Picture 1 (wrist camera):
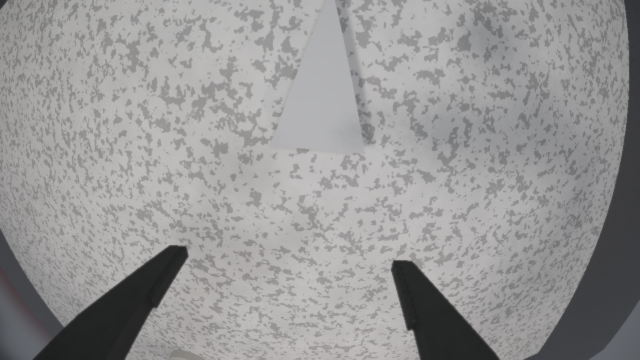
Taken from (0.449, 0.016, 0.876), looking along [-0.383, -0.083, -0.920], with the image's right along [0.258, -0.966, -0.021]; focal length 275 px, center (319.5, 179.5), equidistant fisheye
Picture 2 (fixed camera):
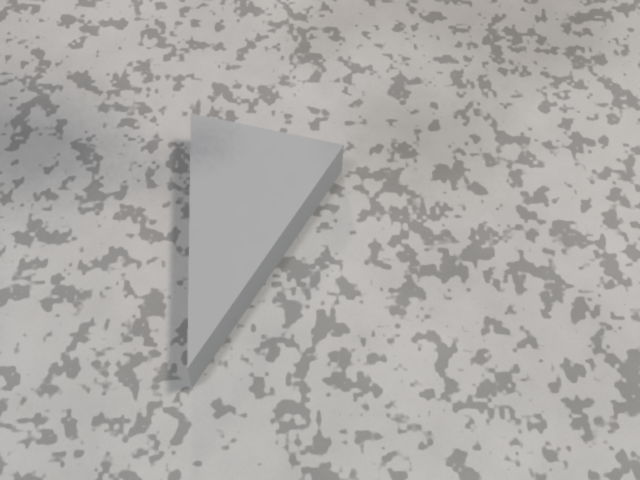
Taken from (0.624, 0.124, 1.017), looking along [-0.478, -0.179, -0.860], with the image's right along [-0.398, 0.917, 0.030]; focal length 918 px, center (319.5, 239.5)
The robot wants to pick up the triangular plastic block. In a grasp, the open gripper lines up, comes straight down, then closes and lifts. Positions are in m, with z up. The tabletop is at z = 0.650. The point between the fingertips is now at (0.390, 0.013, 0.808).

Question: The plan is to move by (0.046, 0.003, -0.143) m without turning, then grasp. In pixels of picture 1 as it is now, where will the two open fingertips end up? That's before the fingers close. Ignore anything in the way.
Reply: (275, 84) and (366, 87)

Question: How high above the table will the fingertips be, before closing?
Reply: 0.015 m

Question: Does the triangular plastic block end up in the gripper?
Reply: Yes.

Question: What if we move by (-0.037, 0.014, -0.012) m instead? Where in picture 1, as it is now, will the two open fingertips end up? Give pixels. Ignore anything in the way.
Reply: (173, 284) and (321, 301)

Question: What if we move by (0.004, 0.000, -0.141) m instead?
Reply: (267, 136) and (355, 139)

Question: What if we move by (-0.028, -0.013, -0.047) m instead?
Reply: (247, 244) and (376, 250)

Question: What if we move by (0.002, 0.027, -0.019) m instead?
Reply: (151, 200) and (314, 212)

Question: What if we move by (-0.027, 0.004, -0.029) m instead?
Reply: (204, 253) and (348, 264)

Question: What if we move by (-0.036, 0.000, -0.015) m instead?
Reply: (202, 289) and (352, 302)

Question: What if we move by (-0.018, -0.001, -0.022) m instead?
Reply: (209, 252) and (367, 262)
